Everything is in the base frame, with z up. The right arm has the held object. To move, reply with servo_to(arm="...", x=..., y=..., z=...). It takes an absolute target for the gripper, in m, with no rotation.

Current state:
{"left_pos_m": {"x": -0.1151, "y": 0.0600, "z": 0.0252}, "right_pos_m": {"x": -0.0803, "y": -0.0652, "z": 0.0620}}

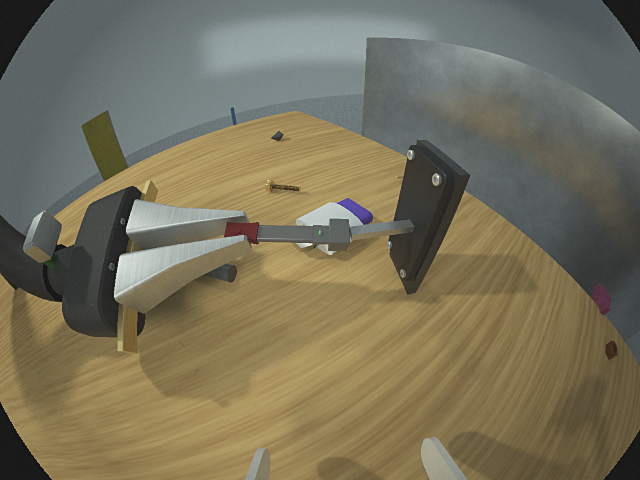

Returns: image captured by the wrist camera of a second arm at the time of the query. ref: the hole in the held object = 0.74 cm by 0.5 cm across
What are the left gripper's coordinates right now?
{"x": -0.1151, "y": 0.0600, "z": 0.0252}
